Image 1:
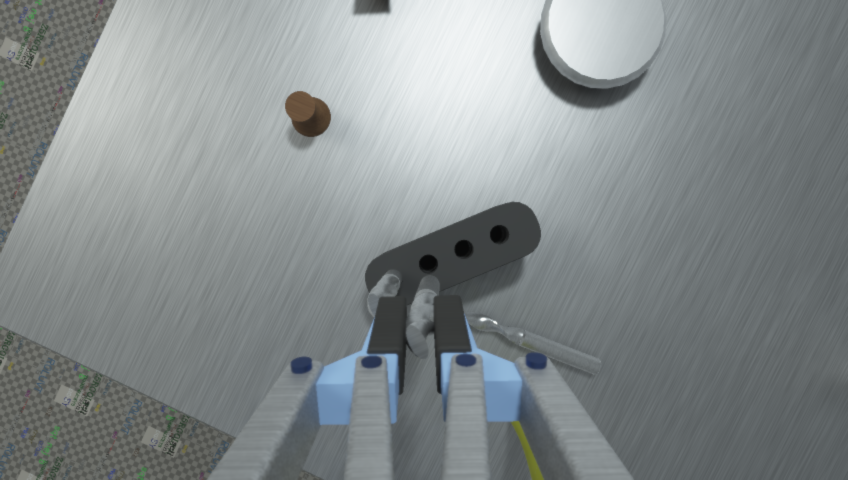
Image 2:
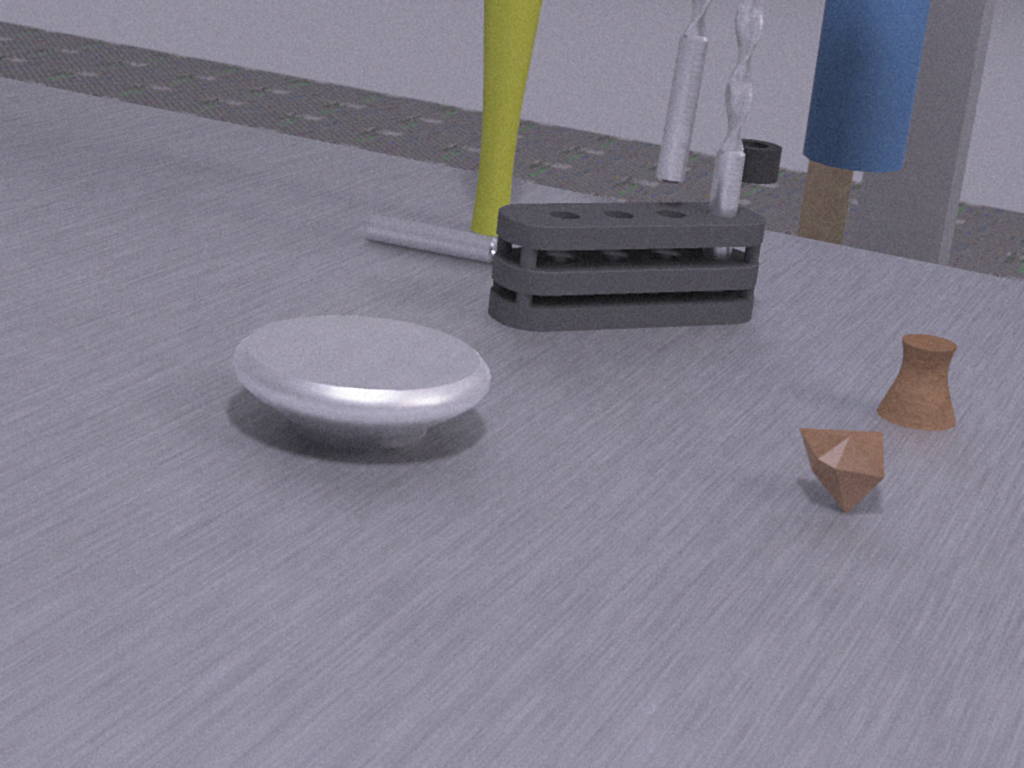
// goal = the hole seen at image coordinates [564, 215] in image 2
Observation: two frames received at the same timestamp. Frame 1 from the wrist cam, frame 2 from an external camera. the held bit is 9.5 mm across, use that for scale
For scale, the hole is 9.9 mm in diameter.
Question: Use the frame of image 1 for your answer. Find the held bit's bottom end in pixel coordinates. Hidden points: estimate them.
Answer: [429, 284]

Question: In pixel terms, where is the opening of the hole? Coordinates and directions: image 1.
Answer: [499, 234]

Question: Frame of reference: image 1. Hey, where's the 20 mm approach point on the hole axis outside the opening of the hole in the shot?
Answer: [506, 235]

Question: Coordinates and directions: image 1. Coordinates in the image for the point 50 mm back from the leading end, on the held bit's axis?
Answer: [425, 302]

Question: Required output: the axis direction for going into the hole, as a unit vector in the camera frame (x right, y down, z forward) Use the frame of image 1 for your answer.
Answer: [0.00, -0.03, 1.00]

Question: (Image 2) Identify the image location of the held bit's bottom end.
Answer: [669, 180]

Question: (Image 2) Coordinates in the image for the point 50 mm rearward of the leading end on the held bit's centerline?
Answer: [696, 29]

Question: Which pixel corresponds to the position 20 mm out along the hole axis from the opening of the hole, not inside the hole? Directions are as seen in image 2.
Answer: [571, 153]

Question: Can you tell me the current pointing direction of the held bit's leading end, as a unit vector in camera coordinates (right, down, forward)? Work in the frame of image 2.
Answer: [-0.14, 0.94, 0.31]

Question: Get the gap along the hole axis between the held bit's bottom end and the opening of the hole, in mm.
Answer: 9.1 mm

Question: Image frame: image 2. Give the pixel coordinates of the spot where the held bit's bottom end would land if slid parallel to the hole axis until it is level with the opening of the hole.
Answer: [666, 207]

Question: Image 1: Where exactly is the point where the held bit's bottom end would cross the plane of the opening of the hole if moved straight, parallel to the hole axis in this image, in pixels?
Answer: [429, 282]

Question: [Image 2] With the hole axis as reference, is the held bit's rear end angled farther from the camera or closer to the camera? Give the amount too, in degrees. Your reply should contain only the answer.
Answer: farther, 1 deg

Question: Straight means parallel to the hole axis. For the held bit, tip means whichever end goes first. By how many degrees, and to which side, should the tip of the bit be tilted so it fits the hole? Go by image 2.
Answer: 2° to the right

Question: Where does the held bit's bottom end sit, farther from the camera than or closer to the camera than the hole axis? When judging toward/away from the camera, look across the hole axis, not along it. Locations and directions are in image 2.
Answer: farther

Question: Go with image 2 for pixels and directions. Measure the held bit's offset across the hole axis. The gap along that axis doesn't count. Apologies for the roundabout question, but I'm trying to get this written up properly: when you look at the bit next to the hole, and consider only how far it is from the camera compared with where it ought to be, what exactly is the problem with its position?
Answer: It's too far from the camera
